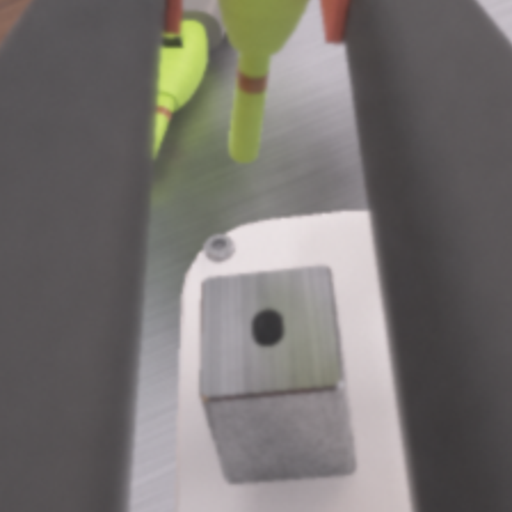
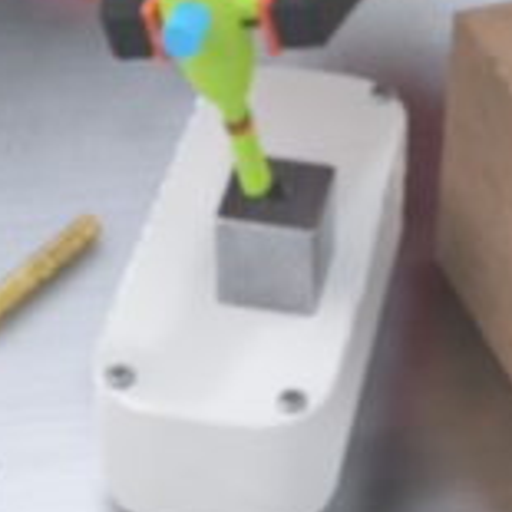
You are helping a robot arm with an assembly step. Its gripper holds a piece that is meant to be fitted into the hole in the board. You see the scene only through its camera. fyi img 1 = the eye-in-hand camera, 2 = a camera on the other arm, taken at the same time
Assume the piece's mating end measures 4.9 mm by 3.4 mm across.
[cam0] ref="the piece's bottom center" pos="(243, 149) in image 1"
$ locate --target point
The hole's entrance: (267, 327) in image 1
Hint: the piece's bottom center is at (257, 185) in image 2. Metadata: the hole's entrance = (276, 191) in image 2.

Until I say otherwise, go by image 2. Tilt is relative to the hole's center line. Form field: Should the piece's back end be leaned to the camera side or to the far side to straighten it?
The back end should be leaned 3.0° to the camera side.

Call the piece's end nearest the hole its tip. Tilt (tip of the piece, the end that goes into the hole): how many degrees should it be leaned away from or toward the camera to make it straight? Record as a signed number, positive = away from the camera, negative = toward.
3.0°

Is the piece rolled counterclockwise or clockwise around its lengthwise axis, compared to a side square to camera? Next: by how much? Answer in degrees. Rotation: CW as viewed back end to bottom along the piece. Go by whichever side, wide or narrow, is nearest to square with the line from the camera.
Can't tell exactly from this view: somewhere between 49.0 degrees clockwise and 11.0 degrees clockwise. I'd look again from closer, or from another side.

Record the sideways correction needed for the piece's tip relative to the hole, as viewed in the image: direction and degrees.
Left, 13.4°

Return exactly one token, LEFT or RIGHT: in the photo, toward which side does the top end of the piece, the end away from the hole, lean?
LEFT

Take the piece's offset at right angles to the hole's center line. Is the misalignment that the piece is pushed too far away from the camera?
No

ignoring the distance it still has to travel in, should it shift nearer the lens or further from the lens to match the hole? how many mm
further from the lens, 14.9 mm

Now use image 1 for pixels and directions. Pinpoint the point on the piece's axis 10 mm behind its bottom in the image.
(251, 81)

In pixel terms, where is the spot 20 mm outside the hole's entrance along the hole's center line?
(240, 201)

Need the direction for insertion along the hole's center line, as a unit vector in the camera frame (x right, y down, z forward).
[0.18, 0.78, 0.60]

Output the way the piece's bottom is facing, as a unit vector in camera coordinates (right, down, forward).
[-0.06, 0.79, 0.61]

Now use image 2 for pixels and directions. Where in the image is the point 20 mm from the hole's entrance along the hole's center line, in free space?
(276, 82)

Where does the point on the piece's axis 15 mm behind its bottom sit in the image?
(230, 96)

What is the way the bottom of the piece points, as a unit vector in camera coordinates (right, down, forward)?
[0.15, 0.75, 0.64]

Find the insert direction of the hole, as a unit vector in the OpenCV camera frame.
[-0.09, 0.74, 0.67]

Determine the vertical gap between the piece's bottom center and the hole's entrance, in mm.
13.1

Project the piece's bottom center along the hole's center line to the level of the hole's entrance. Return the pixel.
(257, 256)

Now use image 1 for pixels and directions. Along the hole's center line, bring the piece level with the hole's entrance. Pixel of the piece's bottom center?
(259, 227)
